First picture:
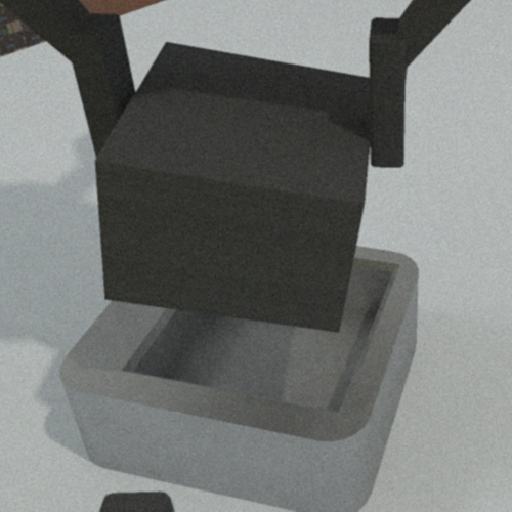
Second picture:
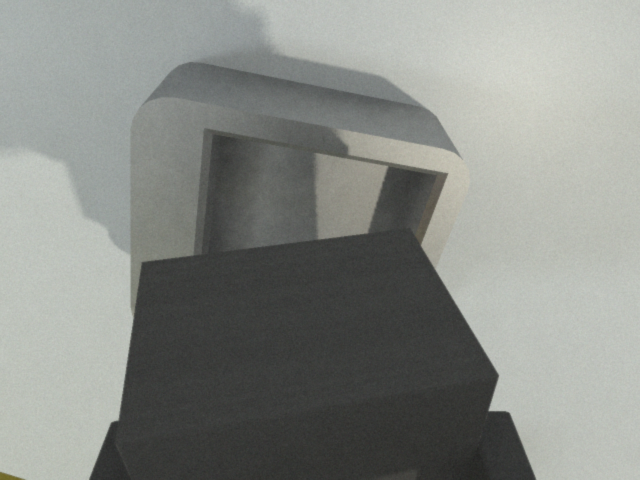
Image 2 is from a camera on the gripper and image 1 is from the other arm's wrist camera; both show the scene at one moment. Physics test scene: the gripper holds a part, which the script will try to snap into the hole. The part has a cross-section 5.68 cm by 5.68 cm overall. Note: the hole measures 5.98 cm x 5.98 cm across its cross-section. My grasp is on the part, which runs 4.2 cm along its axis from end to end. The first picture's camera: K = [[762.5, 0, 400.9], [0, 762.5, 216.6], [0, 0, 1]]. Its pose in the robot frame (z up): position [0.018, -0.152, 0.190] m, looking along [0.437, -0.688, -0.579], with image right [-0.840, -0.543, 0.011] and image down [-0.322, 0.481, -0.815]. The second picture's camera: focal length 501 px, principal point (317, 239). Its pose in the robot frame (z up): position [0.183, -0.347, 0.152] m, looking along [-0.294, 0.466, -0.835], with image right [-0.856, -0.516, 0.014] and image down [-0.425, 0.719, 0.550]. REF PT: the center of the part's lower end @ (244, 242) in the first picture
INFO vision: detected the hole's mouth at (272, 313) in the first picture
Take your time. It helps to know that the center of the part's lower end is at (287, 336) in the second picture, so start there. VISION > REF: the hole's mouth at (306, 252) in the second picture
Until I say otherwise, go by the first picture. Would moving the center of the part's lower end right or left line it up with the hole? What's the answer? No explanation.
Right
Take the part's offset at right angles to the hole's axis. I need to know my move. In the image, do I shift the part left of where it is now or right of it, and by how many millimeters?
Right of it, 5.4 mm
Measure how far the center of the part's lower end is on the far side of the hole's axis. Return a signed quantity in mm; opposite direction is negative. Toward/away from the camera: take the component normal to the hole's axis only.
-3.1
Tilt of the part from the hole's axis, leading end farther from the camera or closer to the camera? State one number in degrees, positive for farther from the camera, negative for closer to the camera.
5
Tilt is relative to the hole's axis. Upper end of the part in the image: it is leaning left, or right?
right
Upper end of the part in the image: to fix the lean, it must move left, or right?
left
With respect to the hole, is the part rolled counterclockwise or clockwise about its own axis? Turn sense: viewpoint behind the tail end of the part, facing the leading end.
Counterclockwise
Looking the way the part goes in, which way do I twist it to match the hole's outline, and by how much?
Clockwise, 13°
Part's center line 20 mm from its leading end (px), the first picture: (249, 184)
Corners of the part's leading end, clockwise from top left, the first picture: (165, 167), (353, 197), (339, 333), (104, 300)
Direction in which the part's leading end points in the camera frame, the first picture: [-0.19, 0.77, 0.61]
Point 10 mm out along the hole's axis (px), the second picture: (306, 273)
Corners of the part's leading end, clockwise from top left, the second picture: (141, 260), (409, 226), (391, 390), (188, 426)
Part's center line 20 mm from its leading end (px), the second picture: (301, 405)
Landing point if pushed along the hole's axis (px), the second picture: (291, 264)
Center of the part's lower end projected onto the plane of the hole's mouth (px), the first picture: (255, 322)
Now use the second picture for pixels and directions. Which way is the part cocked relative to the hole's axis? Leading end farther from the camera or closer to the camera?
Closer
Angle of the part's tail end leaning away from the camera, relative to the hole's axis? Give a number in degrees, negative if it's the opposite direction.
2
